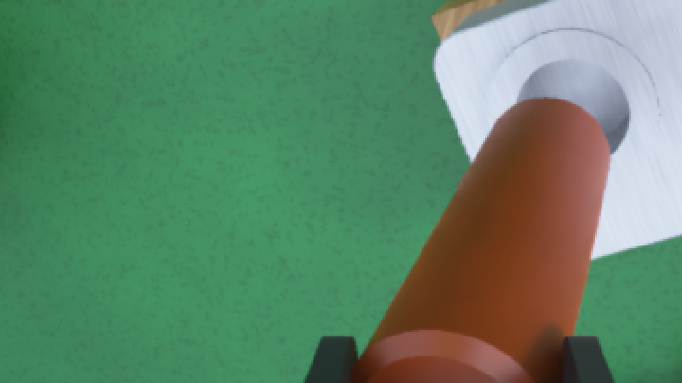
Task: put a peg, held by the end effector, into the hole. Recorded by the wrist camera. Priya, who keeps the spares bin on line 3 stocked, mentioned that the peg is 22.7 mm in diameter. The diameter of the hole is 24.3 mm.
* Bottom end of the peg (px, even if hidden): (549, 152)
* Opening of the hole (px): (572, 114)
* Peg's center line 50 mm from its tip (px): (495, 293)
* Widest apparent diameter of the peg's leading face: 103 px
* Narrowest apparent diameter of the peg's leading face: 94 px
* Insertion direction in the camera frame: [0.23, -0.30, 0.92]
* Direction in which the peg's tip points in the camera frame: [0.23, -0.30, 0.92]
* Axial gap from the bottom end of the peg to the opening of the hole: 27.7 mm
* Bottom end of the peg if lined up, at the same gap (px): (554, 165)
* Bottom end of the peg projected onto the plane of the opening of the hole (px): (567, 103)
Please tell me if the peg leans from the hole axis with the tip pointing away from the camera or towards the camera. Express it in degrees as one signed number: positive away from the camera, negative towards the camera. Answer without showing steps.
0.0
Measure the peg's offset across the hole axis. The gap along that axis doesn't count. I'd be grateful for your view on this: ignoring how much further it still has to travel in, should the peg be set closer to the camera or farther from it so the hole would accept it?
farther
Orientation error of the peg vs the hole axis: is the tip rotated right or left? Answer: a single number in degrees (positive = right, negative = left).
0.0
